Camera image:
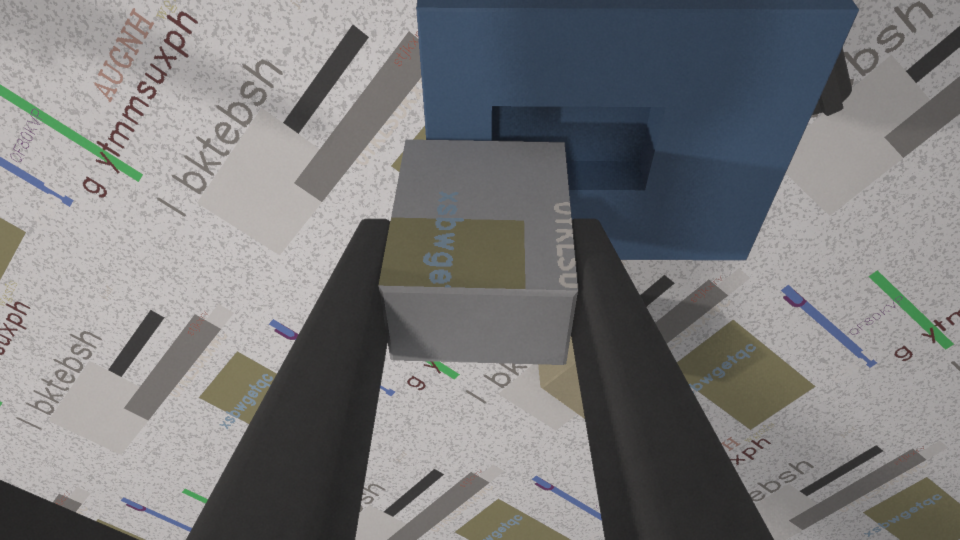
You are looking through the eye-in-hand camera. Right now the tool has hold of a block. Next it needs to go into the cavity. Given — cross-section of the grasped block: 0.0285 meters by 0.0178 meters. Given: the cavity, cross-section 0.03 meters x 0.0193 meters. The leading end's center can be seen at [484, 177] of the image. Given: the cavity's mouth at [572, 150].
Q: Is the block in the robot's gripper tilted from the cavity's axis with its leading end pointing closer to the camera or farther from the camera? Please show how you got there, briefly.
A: Leading end at [484, 177]
30 mm back along its center line: [479, 296]
If it were straight, that would be at [483, 302]
The difference has a component of 6.2 px closer to the camera
At about 3.92 px/mm, that's 6.2 / 3.92 = 1.6 mm
Its back end leans asin(1.6 / 30) = 3° that way, so its leading end points farther from the camera
So: farther

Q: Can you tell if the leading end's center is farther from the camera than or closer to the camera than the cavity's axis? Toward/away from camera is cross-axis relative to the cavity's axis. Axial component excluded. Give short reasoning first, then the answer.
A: Leading end at [484, 177], cavity at [572, 150]
Gap along the axis ≈ 0.9 mm
Pushed straight in, it lands at [484, 174]
Its miss has a component of 17.8 px farther from the camera
Scale that way ≈ 4.13 px/mm
Offset = 17.8 / 4.13 = 4.3 mm
So: farther

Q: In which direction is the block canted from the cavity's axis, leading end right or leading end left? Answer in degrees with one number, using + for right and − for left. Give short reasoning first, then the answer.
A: Leading end at [484, 177]
30 mm back along its center line: [479, 296]
If it were straight, that would be at [483, 302]
The difference has a component of 3.4 px left
At about 6.25 px/mm, that's 3.4 / 6.25 = 0.5 mm
Its back end leans asin(0.5 / 30) = 1° that way, so its leading end points right
So: 1

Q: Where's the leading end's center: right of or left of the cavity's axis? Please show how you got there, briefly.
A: Leading end at [484, 177], cavity at [572, 150]
Gap along the axis ≈ 0.9 mm
Pushed straight in, it lands at [484, 174]
Its miss has a component of 89.6 px left
Scale that way ≈ 5.37 px/mm
Offset = 89.6 / 5.37 = 16.7 mm
So: left
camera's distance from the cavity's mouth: 12.7 cm
